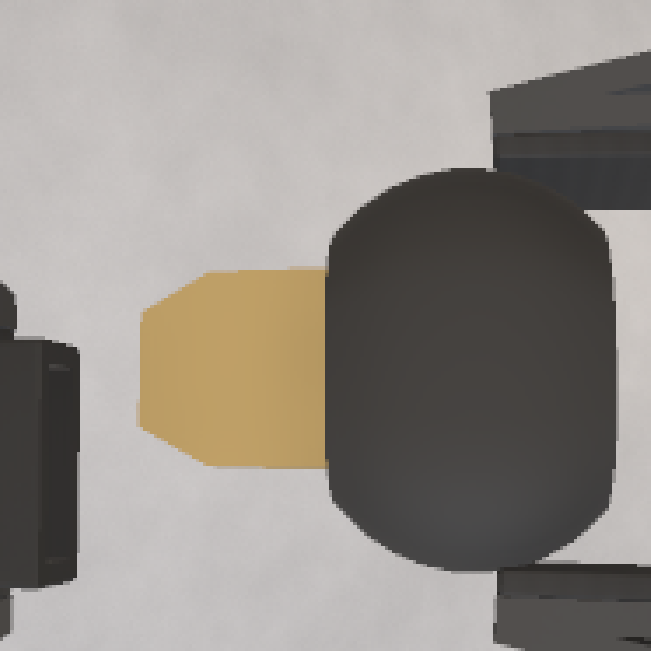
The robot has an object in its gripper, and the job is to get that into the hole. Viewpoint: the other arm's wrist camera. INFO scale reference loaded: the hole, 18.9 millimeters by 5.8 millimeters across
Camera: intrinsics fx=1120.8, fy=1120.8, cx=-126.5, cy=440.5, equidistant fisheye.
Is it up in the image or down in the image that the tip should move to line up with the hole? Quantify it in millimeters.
down, 8.8 mm
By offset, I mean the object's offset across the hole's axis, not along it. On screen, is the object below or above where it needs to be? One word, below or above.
above
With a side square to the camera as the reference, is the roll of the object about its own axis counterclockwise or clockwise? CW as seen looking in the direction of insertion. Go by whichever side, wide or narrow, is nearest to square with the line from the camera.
clockwise
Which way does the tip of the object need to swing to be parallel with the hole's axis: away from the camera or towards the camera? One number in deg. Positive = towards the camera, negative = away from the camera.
-0.5
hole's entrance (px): [60, 463]
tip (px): [144, 370]
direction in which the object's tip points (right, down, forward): [-0.85, -0.02, 0.53]
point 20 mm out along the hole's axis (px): [263, 465]
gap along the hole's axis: 8.4 mm
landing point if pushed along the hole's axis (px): [63, 372]
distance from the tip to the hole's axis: 8.8 mm
